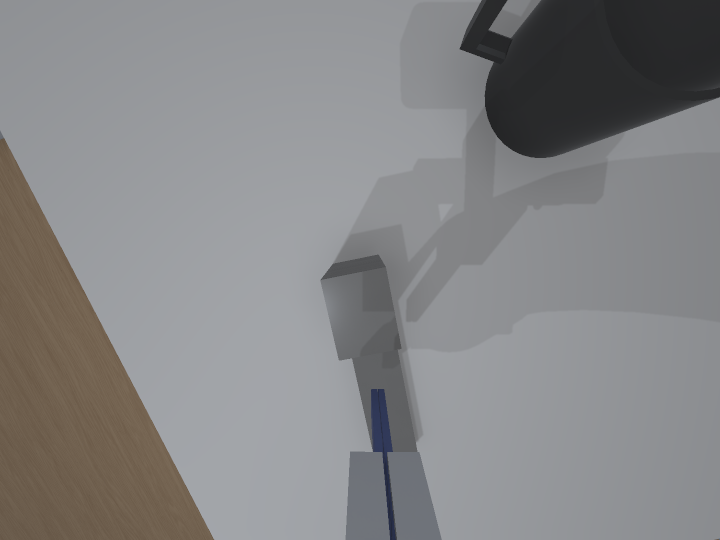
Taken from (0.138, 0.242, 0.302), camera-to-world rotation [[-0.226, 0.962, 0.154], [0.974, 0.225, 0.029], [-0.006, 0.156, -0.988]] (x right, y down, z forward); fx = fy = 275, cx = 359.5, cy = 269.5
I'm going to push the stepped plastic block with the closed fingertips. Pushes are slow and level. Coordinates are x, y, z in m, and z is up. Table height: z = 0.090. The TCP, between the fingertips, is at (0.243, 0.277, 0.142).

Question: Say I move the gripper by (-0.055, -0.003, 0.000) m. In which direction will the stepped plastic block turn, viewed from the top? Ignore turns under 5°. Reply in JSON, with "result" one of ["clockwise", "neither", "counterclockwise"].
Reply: {"result": "counterclockwise"}
